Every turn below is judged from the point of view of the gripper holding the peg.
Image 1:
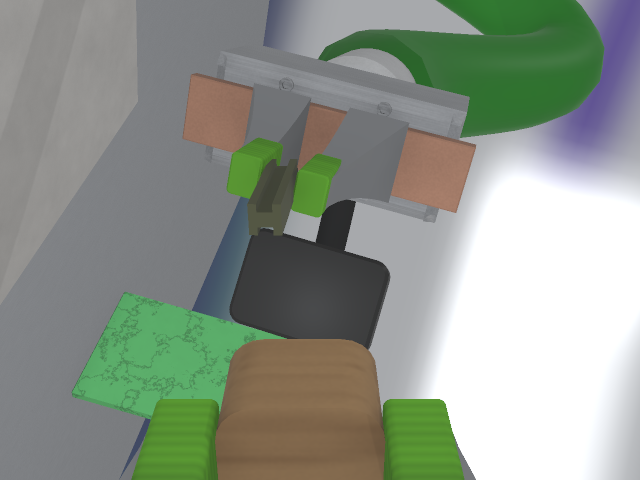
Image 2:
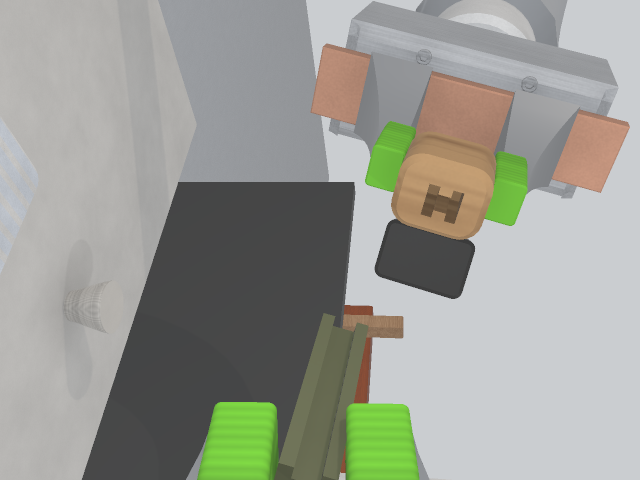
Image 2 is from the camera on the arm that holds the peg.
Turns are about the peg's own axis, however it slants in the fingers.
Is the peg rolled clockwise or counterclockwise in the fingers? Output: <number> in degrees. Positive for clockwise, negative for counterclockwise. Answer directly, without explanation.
12.3

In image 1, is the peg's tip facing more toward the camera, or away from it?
toward
